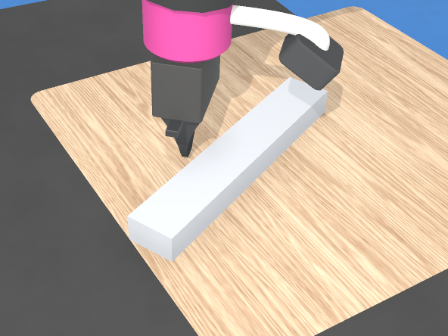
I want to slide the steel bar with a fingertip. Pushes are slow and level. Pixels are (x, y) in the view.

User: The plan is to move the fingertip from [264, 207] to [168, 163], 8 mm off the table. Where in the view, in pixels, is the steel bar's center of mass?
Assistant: [238, 157]

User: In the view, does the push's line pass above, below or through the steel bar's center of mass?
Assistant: Below it

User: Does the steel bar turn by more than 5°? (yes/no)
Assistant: yes
